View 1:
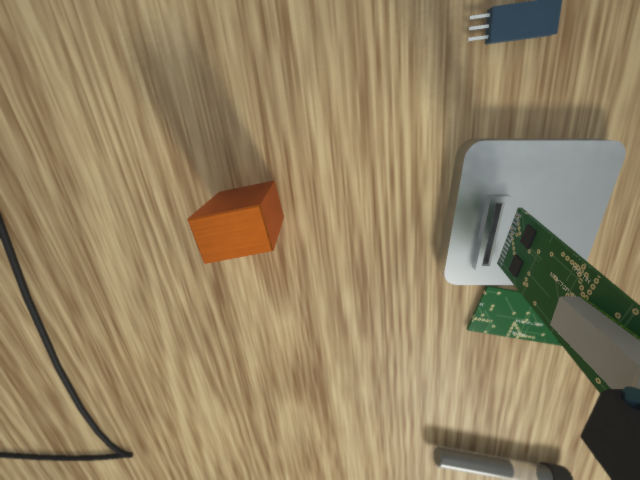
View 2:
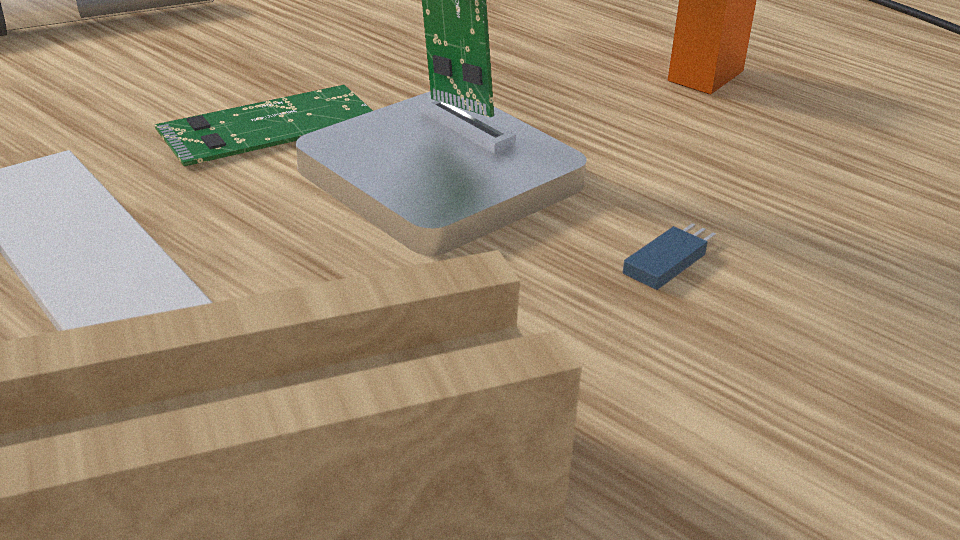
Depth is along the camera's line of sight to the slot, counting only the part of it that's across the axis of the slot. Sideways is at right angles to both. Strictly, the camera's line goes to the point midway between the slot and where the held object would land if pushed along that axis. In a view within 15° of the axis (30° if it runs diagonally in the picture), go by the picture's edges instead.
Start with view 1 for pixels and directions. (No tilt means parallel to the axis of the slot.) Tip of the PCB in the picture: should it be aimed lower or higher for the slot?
lower
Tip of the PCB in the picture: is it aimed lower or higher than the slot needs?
higher
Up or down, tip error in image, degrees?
Up 8°
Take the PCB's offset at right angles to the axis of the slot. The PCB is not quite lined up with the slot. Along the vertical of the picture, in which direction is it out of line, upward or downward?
Upward
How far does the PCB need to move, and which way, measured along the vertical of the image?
3 mm toward the bottom
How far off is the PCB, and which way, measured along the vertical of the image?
3 mm toward the top
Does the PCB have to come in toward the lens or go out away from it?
in
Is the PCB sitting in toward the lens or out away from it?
out
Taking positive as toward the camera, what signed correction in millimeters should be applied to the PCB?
+2 mm
